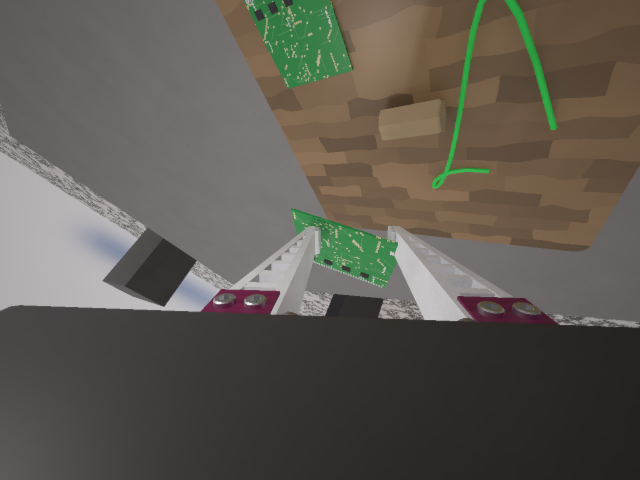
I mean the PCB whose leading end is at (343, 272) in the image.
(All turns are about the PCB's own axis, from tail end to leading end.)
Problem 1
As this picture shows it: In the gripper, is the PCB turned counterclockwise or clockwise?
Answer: clockwise
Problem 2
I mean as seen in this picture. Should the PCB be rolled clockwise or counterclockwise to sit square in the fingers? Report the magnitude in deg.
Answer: counterclockwise, 20 degrees
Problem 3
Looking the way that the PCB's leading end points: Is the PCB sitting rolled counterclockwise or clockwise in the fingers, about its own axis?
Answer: clockwise
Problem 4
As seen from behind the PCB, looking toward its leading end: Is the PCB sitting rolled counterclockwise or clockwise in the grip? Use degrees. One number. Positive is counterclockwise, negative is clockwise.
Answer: -20
